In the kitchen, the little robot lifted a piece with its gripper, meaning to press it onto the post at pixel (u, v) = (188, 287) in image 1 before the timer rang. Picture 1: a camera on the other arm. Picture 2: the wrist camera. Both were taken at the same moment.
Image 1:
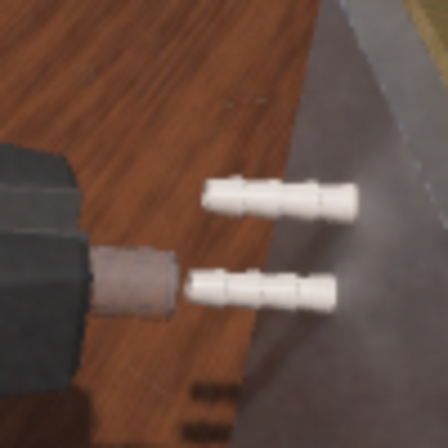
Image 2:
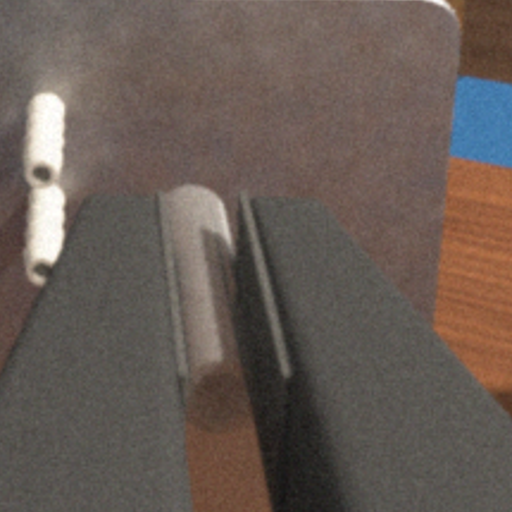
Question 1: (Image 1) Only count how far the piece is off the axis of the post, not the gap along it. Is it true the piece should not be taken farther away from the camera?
No

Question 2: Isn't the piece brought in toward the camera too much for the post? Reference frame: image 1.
Yes
